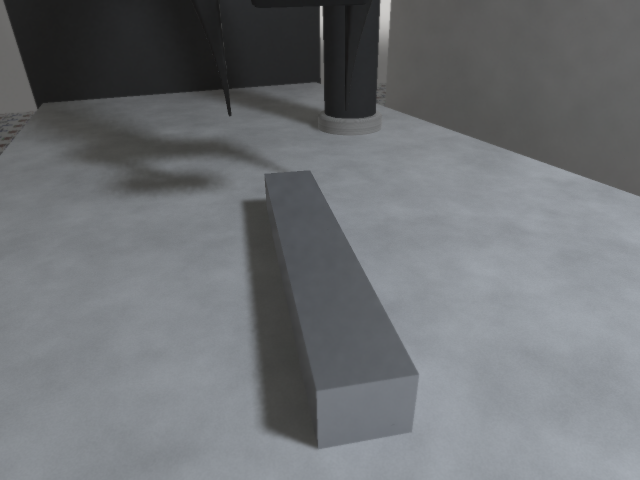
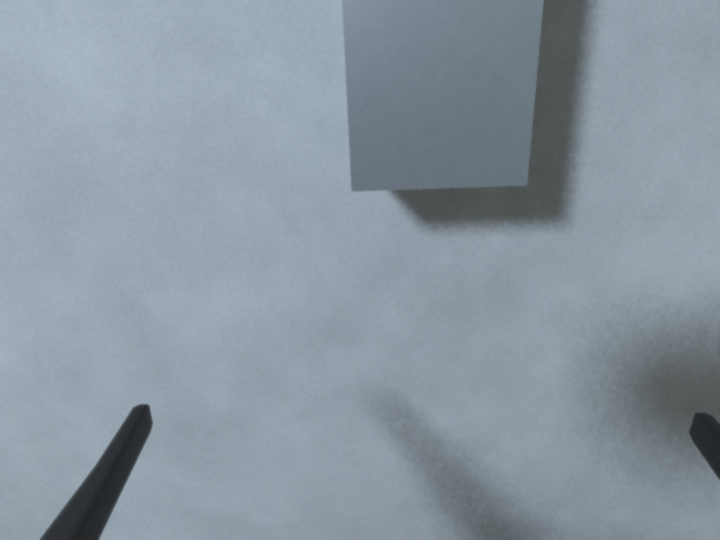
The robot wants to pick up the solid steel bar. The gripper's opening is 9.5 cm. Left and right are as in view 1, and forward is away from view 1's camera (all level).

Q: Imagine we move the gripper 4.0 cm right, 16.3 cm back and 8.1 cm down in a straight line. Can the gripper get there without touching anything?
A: No
